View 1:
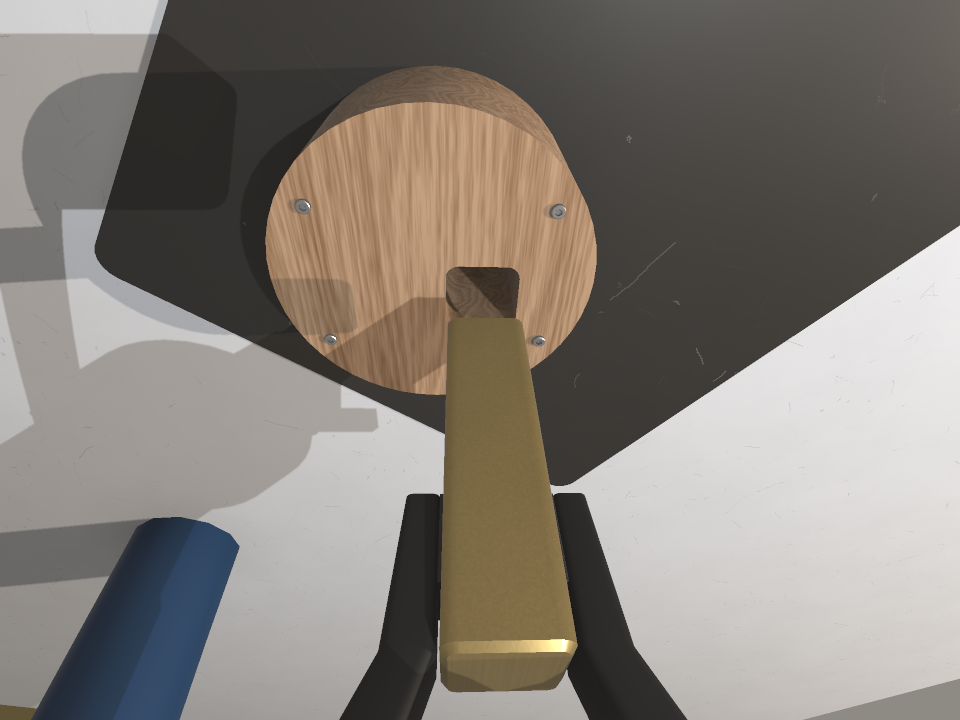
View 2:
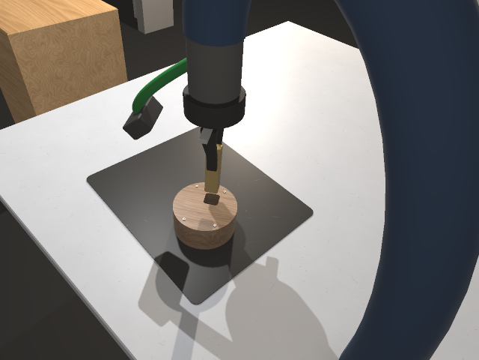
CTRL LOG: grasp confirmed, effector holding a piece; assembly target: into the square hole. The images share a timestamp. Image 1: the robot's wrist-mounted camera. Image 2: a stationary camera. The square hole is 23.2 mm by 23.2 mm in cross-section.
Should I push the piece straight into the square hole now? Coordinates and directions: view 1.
Yes. It's lined up and straight, so guide it straight in.
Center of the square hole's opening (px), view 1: (481, 299)
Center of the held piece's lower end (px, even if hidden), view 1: (484, 344)
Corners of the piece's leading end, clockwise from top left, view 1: (452, 318), (518, 319), (513, 368), (452, 368)
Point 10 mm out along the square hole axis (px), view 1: (482, 317)
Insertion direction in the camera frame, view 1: [-0.03, -0.65, 0.76]
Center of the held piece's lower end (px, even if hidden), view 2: (212, 188)
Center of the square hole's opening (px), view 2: (211, 199)
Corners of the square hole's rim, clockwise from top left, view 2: (206, 192), (220, 195), (217, 205), (202, 202)
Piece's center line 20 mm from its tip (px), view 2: (212, 179)
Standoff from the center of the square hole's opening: 0.0237 m
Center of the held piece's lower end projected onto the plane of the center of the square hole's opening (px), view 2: (211, 199)
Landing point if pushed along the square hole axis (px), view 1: (480, 298)
